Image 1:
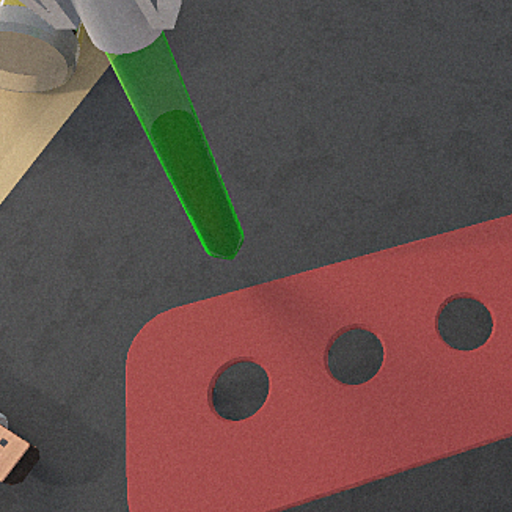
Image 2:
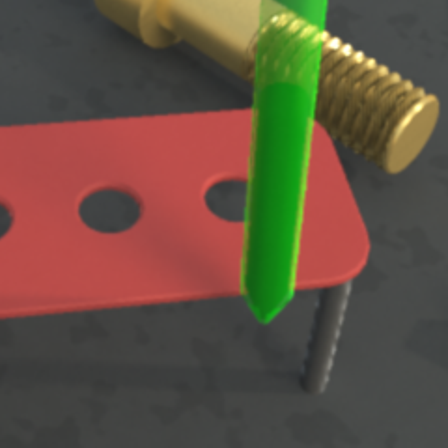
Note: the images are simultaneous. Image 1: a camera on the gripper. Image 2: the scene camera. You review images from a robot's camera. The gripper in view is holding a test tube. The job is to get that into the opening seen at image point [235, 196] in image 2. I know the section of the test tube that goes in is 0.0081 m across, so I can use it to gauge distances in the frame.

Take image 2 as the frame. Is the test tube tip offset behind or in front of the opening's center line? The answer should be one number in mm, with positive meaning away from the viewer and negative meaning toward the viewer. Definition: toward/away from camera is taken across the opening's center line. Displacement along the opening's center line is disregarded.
-26.0

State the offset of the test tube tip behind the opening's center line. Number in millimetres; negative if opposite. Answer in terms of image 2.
-26.0

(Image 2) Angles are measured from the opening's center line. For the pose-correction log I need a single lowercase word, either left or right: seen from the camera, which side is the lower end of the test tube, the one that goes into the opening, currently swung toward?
right

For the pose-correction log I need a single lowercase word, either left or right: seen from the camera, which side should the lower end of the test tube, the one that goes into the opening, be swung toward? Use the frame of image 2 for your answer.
left

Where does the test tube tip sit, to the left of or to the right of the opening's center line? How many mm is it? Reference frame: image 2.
7.9 mm right

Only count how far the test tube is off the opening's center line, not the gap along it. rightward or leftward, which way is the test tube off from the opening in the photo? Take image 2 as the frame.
rightward

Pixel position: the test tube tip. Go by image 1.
(230, 255)

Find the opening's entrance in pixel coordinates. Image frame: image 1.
(239, 388)

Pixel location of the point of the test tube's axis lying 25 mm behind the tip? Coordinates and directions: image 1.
(203, 195)

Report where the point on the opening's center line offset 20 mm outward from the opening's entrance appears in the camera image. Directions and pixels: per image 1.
(210, 352)

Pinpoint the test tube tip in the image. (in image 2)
(263, 318)

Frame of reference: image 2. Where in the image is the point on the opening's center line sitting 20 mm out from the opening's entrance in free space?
(246, 114)

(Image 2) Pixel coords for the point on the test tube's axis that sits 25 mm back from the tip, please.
(273, 210)

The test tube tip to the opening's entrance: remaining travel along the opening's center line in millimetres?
1.6 mm

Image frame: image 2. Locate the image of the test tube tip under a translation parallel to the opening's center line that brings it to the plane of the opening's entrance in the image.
(262, 324)

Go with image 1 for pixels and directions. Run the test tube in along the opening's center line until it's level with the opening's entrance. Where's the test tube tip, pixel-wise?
(232, 258)
